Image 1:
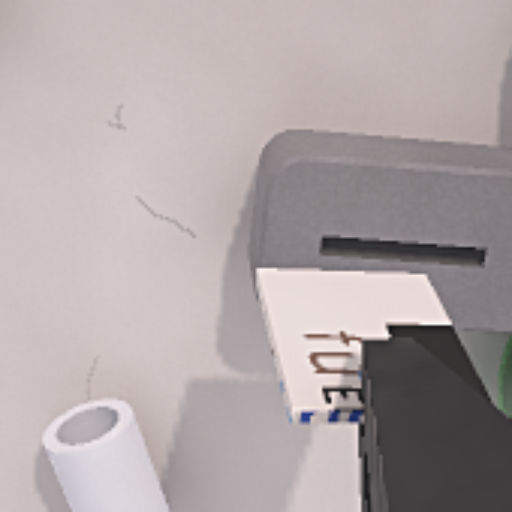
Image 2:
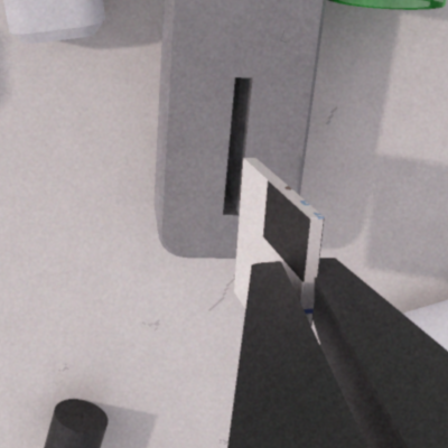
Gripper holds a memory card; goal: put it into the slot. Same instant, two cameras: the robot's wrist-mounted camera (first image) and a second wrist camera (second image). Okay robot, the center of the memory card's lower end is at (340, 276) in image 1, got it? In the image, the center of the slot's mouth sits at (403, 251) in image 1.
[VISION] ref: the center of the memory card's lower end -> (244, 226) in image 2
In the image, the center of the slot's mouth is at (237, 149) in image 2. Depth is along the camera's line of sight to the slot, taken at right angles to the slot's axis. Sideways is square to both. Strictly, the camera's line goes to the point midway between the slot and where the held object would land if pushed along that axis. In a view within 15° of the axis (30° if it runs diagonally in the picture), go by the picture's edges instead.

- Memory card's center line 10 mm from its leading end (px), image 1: (355, 315)
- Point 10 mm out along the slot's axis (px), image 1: (417, 278)
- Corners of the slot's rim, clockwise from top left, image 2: (234, 77), (252, 77), (239, 215), (222, 215)
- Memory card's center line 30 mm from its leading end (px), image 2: (303, 296)
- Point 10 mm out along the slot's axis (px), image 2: (245, 167)
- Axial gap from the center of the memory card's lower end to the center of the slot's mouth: 9 mm
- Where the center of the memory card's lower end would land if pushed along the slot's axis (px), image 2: (236, 206)
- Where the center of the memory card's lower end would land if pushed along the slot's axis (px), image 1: (331, 251)
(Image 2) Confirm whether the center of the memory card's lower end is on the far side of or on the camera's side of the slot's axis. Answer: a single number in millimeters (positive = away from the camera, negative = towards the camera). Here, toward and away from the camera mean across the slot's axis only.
10
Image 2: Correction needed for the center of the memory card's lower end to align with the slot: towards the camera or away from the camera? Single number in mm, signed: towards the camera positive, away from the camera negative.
10
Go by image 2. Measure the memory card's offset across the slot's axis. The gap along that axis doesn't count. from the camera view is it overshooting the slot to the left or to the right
to the left
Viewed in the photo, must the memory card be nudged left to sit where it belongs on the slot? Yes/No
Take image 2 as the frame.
No
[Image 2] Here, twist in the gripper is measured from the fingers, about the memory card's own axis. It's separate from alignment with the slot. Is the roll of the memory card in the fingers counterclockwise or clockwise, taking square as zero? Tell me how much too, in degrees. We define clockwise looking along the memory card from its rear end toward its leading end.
Clockwise, 6.2°
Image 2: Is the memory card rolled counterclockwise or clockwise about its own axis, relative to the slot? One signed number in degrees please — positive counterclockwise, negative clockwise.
0.7
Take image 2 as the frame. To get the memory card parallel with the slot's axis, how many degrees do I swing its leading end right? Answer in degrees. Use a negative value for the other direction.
7.7
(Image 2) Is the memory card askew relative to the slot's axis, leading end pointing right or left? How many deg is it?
Left, 7.7°
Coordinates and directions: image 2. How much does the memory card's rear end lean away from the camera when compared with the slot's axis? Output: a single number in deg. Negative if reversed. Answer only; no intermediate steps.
-0.5
